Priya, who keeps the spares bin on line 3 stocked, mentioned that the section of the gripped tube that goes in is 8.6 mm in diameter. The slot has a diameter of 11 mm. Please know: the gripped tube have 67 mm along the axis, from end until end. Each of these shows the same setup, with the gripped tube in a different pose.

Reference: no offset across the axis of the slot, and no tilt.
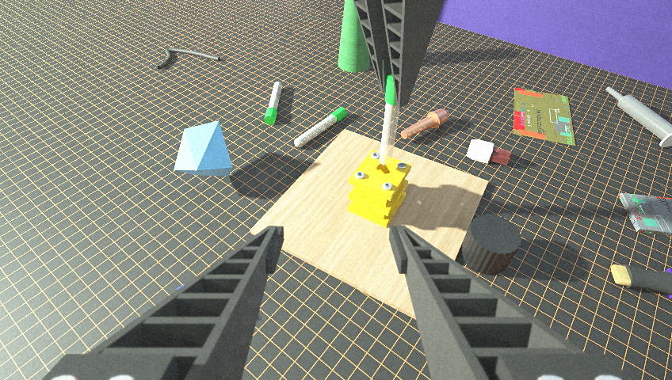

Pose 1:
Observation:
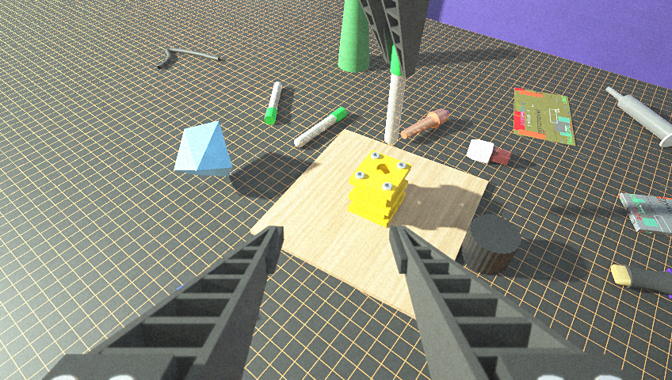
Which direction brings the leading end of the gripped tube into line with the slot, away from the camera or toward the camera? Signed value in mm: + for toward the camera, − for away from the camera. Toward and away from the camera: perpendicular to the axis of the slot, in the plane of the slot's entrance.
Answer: 0.4

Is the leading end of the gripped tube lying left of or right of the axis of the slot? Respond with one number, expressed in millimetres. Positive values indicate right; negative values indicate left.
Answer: 1.8
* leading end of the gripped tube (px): (390, 143)
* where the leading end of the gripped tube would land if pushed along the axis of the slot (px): (386, 168)
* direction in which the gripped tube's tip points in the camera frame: [0.00, 0.70, 0.71]

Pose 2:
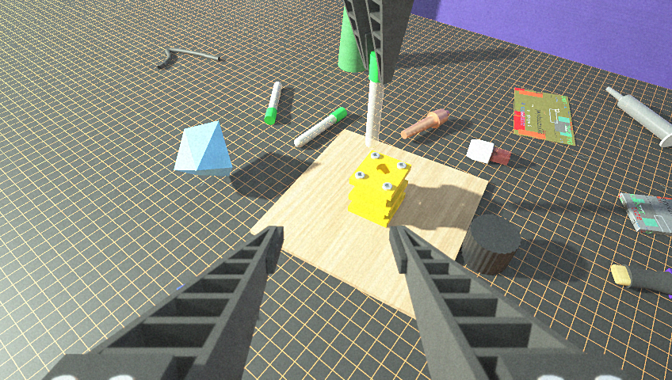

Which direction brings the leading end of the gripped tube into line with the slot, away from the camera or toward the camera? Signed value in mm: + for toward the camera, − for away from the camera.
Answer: 2.0

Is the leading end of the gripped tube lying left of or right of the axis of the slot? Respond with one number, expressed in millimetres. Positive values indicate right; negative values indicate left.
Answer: -10.7
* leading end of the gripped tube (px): (371, 146)
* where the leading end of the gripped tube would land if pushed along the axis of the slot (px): (369, 165)
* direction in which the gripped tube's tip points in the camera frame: [-0.01, 0.69, 0.72]

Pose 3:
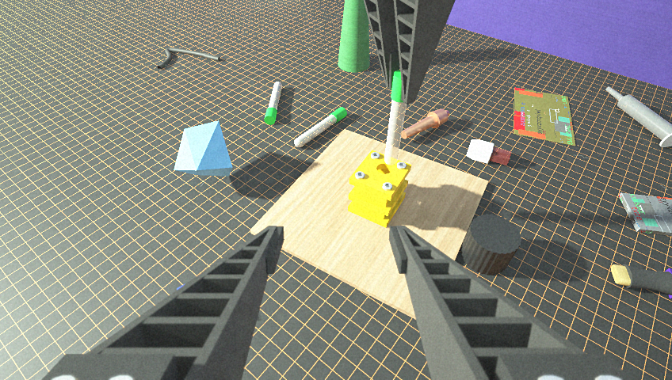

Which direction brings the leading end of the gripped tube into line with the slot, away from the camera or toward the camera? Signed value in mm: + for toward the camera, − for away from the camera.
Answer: -5.5

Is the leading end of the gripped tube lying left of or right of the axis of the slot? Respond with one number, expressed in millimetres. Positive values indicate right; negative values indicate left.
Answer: 3.5
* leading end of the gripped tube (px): (390, 163)
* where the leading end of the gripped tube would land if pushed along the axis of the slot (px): (388, 174)
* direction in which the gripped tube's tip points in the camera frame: [-0.01, 0.69, 0.72]

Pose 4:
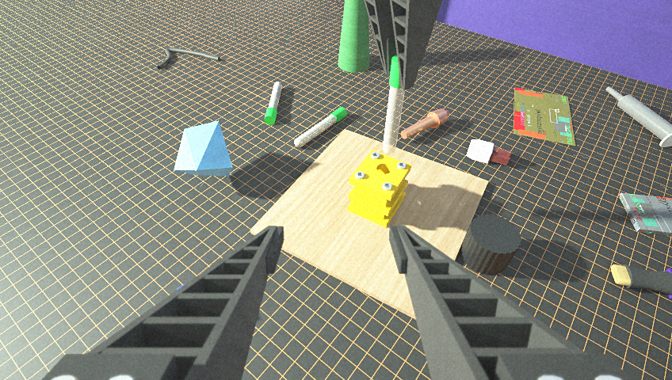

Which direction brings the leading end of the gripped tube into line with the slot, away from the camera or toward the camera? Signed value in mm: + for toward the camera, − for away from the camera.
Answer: -3.1

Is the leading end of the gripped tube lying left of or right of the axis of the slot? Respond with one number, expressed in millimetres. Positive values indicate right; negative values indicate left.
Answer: 1.4
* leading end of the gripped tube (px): (388, 152)
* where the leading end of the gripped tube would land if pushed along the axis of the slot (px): (385, 171)
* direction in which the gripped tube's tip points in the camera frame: [-0.01, 0.69, 0.72]

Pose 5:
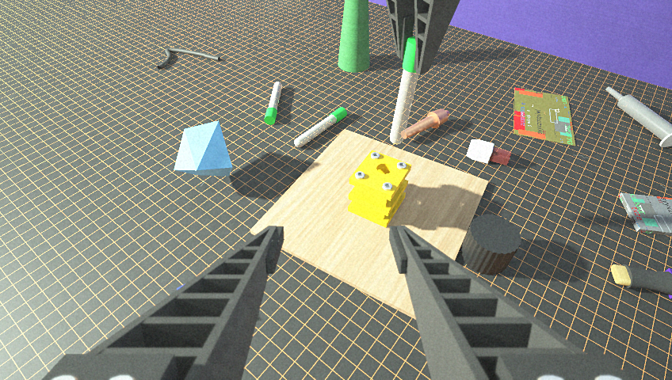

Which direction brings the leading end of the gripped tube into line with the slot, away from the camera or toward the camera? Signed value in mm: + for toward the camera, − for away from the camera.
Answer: -6.6

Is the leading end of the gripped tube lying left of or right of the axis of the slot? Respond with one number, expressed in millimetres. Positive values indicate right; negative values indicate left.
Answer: 5.0
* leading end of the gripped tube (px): (395, 142)
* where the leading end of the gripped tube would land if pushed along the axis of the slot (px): (390, 175)
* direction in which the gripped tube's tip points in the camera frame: [-0.06, 0.69, 0.72]

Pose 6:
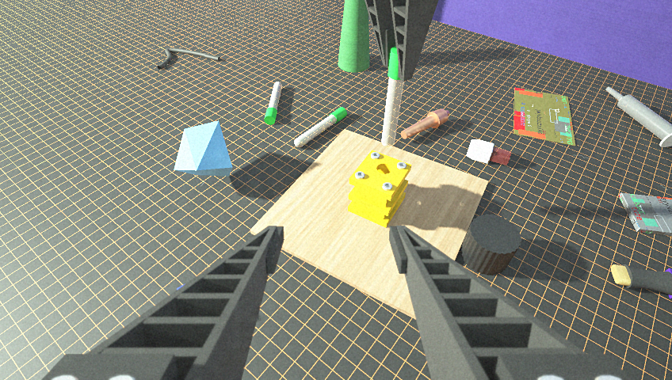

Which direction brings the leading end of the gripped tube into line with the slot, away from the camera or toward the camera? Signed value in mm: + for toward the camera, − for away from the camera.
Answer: -0.1

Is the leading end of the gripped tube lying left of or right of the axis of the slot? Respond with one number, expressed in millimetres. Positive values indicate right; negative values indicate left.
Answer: 0.1
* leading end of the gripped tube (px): (387, 145)
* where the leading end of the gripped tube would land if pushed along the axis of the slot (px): (384, 168)
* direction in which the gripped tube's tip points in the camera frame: [-0.01, 0.69, 0.72]

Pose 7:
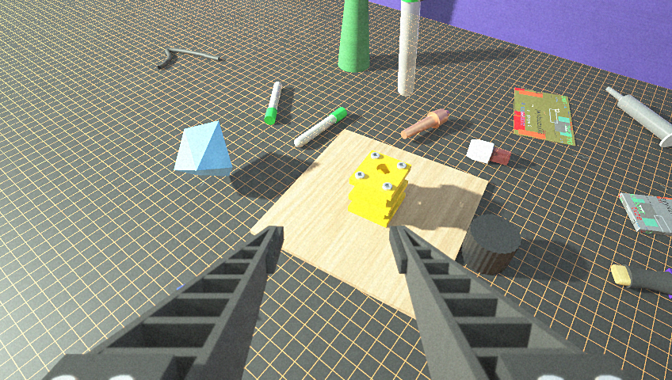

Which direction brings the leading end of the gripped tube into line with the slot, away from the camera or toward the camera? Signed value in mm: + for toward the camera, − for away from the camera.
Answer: -11.6

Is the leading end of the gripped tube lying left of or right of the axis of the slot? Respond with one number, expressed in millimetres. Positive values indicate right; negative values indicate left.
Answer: 6.1
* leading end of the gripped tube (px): (405, 94)
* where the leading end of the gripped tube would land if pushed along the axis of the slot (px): (391, 181)
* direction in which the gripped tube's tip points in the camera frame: [0.09, 0.65, 0.75]
